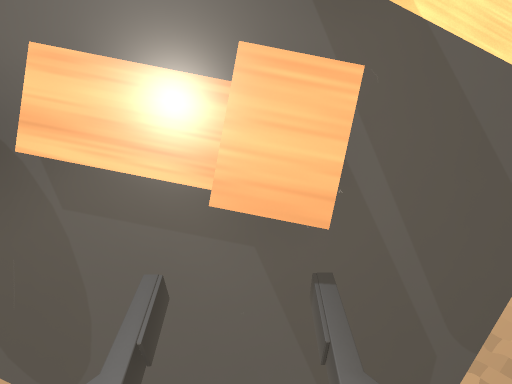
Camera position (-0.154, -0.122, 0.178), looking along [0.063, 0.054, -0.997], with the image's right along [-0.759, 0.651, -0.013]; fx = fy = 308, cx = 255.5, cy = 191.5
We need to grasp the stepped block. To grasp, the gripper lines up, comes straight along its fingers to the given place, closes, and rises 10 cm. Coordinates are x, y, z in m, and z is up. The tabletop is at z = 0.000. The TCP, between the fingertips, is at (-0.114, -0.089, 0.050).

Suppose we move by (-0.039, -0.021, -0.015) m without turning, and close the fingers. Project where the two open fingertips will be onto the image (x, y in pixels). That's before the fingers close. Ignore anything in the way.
(207, 189) and (340, 186)

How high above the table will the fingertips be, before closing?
0.035 m

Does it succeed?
Yes

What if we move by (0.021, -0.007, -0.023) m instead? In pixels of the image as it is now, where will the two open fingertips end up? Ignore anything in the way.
(139, 284) and (261, 282)

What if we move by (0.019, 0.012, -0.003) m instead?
(155, 330) and (294, 329)
